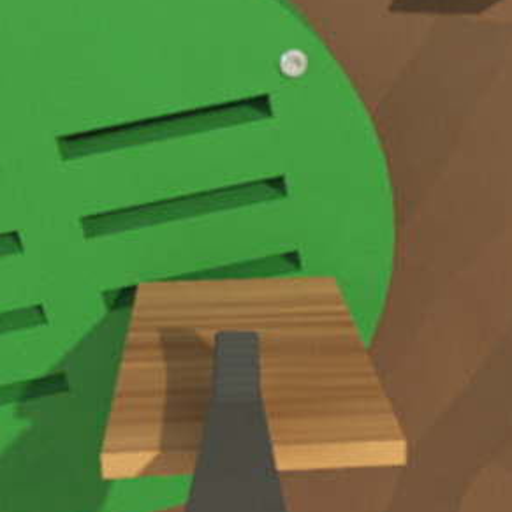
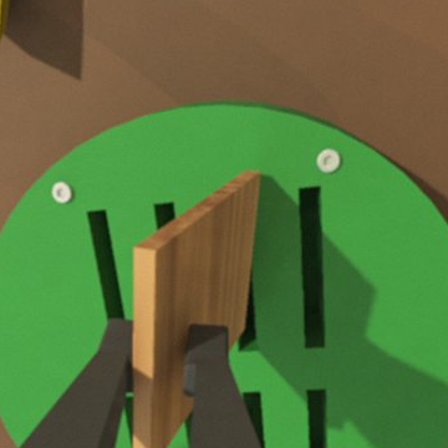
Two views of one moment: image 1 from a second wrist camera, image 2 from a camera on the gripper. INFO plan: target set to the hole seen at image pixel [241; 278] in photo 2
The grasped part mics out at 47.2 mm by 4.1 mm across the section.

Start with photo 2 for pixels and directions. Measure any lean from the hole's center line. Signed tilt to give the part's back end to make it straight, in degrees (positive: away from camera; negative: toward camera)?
-3.1°
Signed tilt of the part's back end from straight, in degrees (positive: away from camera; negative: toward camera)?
+3.1°
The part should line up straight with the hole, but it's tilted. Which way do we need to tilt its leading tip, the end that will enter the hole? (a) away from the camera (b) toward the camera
a
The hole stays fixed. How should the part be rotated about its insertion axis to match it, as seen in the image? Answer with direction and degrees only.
counterclockwise 10.3 degrees
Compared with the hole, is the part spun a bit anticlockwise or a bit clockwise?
clockwise
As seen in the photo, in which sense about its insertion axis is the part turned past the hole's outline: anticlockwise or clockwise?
clockwise
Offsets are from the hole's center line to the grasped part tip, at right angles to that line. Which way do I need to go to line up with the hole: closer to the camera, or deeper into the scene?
Deeper into the scene.
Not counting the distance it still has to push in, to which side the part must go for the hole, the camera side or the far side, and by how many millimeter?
To the far side, 8.2 mm.
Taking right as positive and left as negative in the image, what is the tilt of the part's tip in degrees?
11.2°
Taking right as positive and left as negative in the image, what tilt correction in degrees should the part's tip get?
-11.2°
